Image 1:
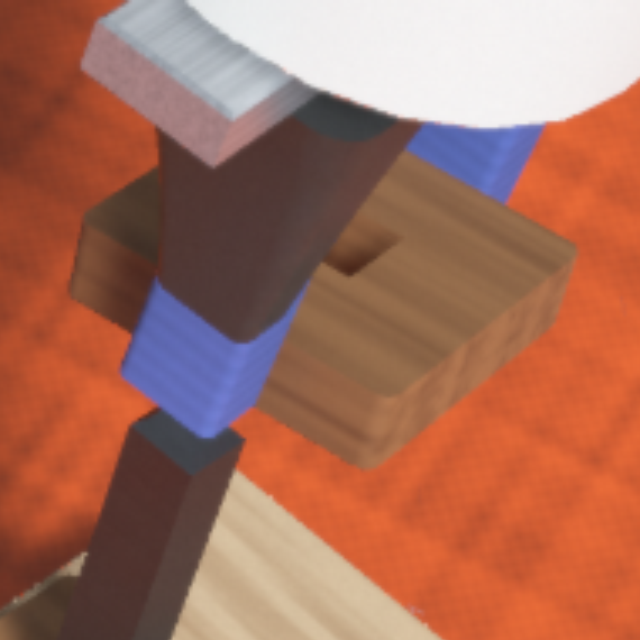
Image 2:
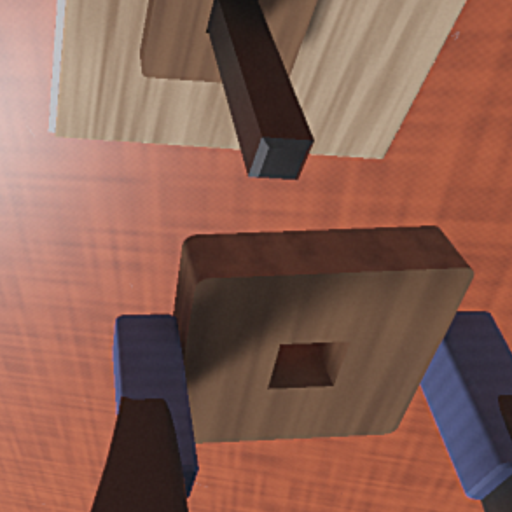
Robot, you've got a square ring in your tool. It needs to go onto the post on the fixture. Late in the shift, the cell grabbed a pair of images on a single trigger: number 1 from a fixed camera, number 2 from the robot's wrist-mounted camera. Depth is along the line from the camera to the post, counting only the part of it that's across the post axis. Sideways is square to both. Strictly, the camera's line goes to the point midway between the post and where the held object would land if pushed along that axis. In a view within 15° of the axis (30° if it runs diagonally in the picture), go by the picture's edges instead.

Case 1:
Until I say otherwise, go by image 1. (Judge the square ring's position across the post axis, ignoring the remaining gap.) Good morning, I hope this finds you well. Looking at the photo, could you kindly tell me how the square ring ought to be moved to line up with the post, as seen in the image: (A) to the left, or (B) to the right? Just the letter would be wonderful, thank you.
A

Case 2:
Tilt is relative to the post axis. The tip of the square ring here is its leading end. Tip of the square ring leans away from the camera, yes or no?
No

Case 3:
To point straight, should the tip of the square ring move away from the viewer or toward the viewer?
away

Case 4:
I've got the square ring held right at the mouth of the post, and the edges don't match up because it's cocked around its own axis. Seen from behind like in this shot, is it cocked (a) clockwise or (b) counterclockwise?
b

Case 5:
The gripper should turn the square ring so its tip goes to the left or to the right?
So the tip goes to the left.

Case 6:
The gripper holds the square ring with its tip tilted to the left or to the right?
The tip is tilted to the right.

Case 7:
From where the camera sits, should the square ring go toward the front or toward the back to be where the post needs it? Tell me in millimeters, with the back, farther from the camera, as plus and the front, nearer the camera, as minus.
+6.2 mm

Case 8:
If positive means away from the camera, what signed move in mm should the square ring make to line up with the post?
+6.2 mm

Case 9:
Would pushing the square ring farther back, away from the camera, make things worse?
No
